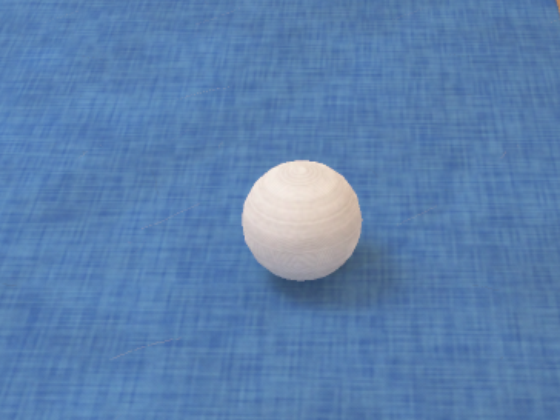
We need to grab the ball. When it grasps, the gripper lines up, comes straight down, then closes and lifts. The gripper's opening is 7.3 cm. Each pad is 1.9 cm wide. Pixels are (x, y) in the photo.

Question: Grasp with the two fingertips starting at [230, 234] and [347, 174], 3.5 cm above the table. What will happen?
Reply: It's held firmly, and lifts cleanly.
